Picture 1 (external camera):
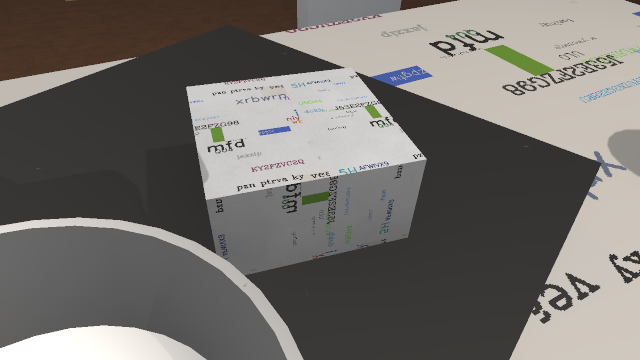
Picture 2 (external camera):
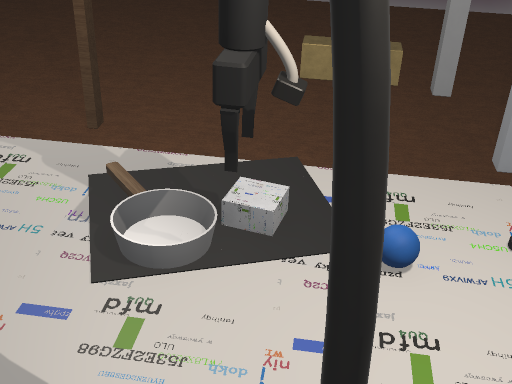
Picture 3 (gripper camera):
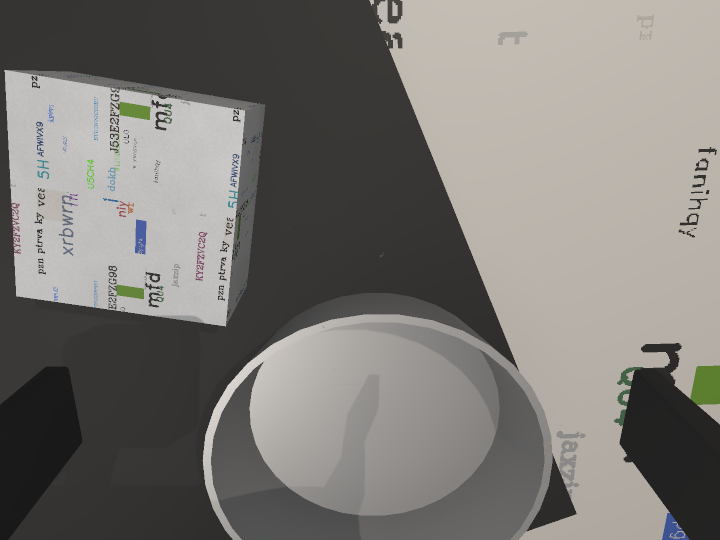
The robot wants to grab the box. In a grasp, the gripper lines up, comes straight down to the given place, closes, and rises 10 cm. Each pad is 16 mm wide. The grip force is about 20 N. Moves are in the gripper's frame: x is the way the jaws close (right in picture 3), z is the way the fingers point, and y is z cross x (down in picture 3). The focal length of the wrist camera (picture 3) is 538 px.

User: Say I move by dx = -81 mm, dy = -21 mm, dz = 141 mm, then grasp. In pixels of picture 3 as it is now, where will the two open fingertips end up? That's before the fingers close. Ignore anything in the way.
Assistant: (35, 167) and (280, 169)

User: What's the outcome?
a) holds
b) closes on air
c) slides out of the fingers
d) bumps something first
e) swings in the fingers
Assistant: a

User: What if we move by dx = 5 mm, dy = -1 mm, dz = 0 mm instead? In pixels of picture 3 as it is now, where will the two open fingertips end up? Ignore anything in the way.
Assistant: (101, 401) and (652, 404)
